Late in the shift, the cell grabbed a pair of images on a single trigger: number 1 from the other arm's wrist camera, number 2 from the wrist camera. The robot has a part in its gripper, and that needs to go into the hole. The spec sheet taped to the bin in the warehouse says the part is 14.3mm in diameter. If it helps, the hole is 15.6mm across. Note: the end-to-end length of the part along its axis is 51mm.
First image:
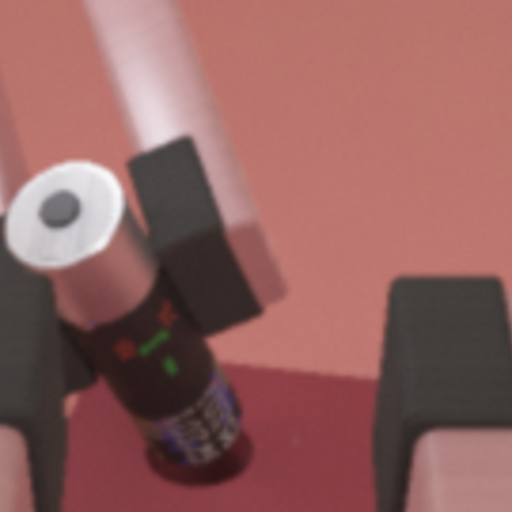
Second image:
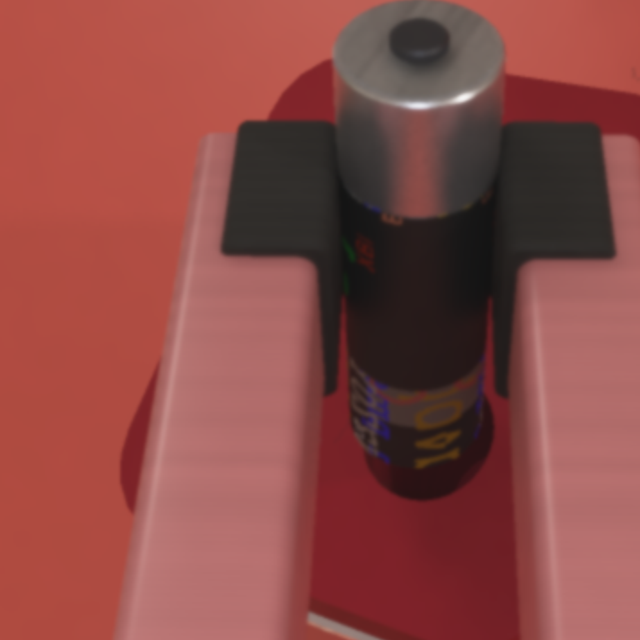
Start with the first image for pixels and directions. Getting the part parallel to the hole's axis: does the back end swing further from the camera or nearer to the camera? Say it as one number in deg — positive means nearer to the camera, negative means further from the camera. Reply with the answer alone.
-20.8
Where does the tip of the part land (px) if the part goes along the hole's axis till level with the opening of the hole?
(194, 451)
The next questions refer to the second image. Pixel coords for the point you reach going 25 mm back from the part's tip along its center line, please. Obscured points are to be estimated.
(417, 256)
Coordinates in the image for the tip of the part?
(415, 415)
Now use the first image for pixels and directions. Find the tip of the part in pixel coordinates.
(193, 420)
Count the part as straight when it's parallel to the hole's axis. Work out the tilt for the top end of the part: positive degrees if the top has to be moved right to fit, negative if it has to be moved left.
+16.2°
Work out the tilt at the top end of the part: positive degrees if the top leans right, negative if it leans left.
-16.2°
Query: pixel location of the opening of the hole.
(199, 451)
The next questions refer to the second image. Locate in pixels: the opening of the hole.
(427, 432)
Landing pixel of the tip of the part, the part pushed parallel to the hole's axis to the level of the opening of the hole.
(432, 432)
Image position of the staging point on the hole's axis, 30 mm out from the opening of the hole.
(322, 333)
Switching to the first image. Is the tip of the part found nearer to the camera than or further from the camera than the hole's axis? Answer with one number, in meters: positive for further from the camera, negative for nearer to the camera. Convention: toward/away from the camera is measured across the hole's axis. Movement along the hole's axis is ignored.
-0.0001
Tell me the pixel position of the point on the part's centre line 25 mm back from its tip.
(134, 327)
